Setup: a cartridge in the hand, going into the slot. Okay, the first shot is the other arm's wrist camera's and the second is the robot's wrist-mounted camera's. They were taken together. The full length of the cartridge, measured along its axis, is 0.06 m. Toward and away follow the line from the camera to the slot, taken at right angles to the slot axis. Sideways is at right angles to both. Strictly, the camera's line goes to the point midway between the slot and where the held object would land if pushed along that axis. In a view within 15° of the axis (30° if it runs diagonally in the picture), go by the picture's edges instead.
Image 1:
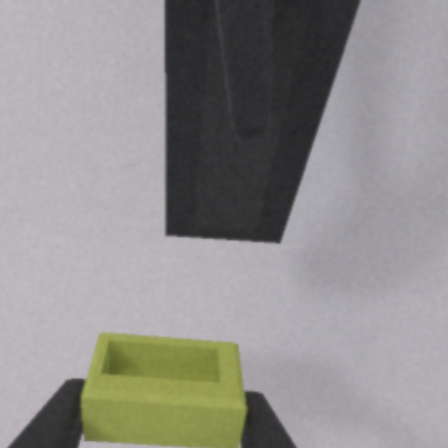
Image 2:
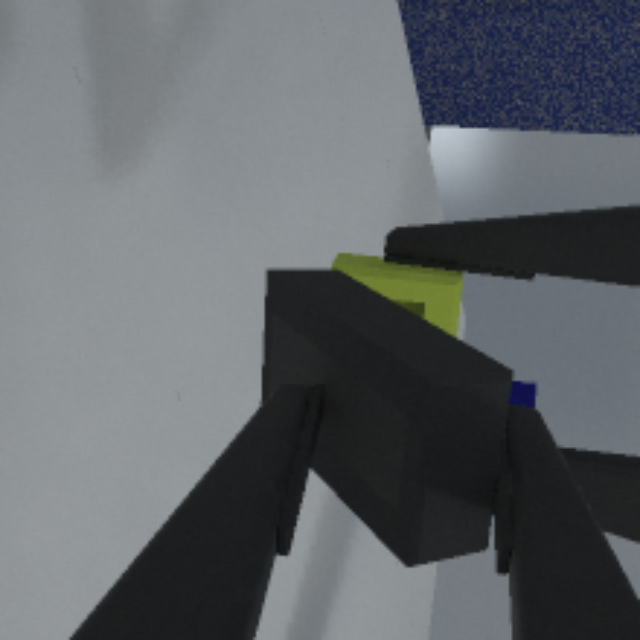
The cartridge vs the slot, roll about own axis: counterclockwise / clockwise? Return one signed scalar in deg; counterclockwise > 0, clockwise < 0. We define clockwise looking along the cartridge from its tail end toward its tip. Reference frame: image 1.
0.0
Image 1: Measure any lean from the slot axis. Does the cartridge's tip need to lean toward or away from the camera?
It needs to lean toward the camera.
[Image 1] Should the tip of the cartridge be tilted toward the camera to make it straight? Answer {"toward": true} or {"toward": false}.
{"toward": true}
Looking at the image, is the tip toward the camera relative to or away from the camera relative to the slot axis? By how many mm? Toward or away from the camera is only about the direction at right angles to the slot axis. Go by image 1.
Away, 16 mm
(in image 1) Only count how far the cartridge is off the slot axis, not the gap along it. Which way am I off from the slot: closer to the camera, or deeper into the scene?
Deeper into the scene.
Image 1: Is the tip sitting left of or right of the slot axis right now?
Right
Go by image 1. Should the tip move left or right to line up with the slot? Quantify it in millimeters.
Left, 12 mm
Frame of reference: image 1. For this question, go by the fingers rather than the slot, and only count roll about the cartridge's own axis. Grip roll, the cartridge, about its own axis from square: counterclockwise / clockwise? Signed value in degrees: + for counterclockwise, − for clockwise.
-0.5
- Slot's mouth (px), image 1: [162, 360]
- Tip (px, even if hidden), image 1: [223, 220]
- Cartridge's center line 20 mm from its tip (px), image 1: [233, 157]
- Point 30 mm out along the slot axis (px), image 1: [169, 252]
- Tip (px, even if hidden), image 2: [296, 341]
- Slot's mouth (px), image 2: [384, 363]
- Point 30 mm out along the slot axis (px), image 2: [376, 407]
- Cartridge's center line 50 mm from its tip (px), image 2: [428, 445]
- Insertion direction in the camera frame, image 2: [-0.03, -0.33, 0.94]
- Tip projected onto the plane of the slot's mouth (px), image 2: [318, 302]
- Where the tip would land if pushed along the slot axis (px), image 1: [209, 332]
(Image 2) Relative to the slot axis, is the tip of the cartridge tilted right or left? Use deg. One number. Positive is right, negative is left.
-30.2
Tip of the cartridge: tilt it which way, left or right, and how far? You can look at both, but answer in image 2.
30.2° to the right
